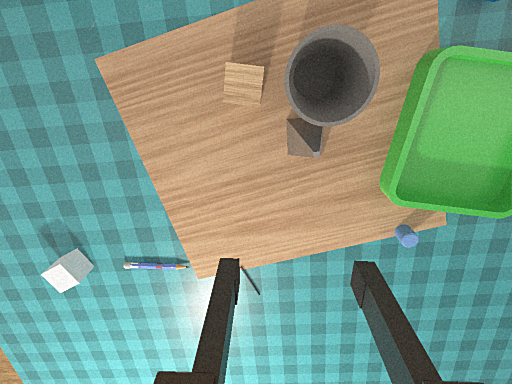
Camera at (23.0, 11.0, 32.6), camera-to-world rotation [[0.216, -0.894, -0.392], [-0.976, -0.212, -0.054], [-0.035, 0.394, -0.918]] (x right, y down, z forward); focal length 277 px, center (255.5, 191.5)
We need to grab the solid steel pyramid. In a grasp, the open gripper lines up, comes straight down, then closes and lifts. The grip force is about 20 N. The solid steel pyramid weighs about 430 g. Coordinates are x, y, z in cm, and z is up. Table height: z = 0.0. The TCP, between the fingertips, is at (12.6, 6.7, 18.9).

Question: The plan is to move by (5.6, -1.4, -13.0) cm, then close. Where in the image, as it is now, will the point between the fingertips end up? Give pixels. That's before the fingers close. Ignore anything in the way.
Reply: (311, 139)

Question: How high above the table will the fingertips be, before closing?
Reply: 5.9 cm

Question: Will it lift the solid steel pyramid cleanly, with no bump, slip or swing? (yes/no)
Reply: yes

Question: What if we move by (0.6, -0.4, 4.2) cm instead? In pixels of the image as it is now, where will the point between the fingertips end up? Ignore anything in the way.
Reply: (315, 321)

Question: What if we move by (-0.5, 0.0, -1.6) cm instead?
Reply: (291, 261)
